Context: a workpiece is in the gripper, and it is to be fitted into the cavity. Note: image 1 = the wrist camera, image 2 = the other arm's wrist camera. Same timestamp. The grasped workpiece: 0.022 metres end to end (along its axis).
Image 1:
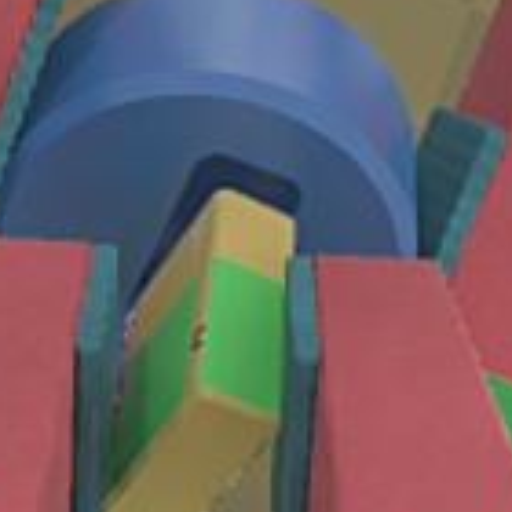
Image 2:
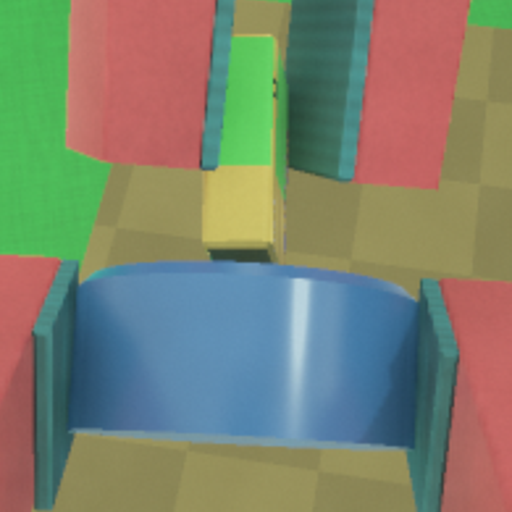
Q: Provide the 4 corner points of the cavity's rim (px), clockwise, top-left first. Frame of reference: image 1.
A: (203, 146), (310, 186), (219, 354), (120, 319)

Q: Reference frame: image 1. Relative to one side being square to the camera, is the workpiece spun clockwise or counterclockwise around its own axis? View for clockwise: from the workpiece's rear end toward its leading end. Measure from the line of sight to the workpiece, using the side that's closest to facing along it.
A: Clockwise

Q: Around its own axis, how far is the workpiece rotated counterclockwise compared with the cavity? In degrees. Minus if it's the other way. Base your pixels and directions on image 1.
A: -7

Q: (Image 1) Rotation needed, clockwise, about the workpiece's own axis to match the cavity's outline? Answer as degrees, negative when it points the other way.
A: -7

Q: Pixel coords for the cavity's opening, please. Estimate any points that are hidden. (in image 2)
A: (243, 284)

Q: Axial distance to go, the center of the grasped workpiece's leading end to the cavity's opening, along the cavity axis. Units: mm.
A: 1.9 mm

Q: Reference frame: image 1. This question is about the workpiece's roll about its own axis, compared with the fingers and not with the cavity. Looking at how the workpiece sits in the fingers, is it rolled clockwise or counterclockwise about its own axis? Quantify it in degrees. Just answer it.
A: 26° clockwise

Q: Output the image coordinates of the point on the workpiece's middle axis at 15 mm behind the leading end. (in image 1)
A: (193, 403)

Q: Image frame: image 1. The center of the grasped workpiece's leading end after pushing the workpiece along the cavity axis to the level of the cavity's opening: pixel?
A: (210, 254)

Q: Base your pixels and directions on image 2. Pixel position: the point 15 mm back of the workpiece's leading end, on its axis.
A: (248, 128)

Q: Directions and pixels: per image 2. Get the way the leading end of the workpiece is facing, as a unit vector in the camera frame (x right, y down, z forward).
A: [-0.03, 0.98, -0.21]

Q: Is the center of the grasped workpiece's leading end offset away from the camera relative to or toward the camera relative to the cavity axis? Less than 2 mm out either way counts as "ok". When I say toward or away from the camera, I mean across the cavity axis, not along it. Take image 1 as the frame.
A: ok

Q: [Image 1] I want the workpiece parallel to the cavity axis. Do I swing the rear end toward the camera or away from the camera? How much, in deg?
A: 5° toward

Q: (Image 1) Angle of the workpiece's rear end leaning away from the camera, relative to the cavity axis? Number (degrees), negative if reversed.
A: 5

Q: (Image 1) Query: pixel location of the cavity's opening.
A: (212, 255)

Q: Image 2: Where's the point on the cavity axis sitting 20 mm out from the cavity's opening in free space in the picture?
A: (253, 97)

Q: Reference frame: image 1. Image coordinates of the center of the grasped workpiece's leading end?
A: (209, 268)

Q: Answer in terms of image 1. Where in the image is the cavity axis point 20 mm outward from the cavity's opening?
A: (192, 420)

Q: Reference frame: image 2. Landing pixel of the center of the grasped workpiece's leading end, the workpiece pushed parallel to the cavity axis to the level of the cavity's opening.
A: (244, 284)

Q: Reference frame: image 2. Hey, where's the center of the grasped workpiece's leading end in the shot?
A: (245, 266)

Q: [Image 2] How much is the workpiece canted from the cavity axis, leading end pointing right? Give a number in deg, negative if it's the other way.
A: 2

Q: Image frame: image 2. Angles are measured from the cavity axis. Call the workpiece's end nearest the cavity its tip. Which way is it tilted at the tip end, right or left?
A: right
